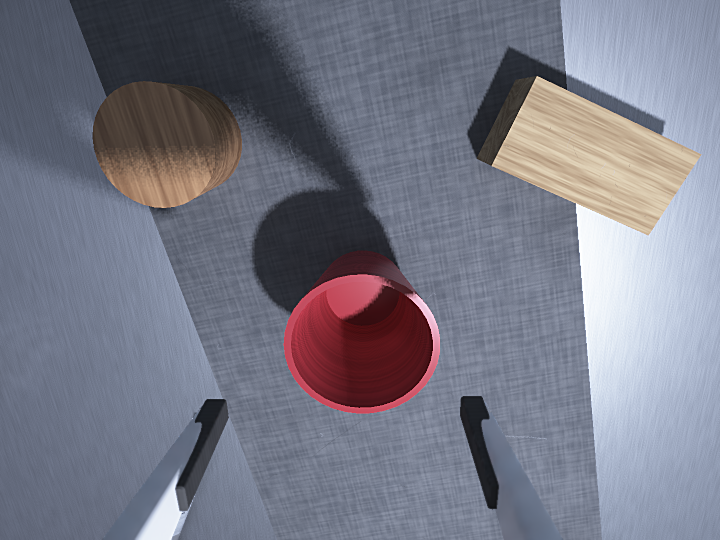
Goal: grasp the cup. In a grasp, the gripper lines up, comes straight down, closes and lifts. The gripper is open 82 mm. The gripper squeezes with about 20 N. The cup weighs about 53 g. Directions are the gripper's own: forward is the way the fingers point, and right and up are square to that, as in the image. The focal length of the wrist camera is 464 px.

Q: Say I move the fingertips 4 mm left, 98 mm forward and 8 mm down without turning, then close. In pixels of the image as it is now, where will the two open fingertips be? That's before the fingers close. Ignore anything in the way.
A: (271, 313) and (417, 311)

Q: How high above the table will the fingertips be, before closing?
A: 37 mm

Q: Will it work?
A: No.

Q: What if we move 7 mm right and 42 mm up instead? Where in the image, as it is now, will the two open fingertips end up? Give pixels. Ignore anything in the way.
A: (233, 297) and (488, 293)

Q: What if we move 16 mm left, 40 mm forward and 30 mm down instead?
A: (225, 411) and (405, 409)

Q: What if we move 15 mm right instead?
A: (268, 408) and (501, 405)

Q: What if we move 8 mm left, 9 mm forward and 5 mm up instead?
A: (212, 382) and (434, 379)

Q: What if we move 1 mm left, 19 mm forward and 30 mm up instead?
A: (231, 310) and (452, 307)

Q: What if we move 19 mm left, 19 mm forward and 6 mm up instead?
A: (192, 365) and (402, 363)

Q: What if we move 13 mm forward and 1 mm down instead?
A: (237, 389) and (453, 387)

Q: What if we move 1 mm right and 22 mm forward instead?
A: (246, 375) and (452, 372)
